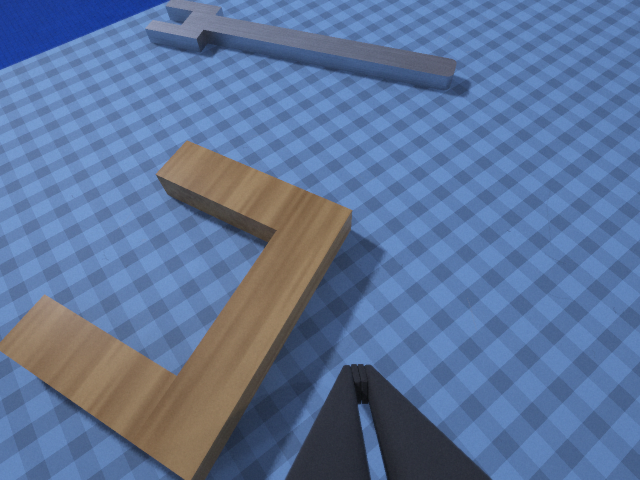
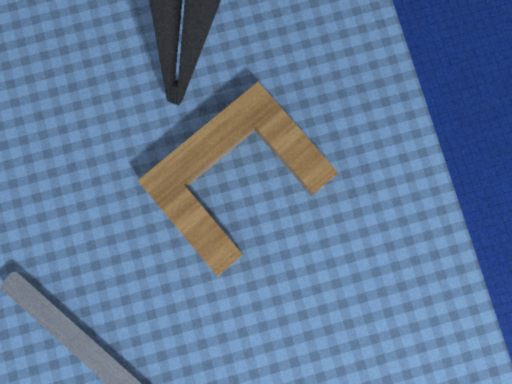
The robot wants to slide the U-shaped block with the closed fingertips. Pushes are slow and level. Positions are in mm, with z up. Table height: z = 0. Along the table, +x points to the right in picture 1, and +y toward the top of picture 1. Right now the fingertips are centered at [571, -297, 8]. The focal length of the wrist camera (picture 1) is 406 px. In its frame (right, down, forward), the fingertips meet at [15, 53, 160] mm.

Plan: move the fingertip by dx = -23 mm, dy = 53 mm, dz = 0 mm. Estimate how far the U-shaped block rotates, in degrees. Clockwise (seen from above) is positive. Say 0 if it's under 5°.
-13
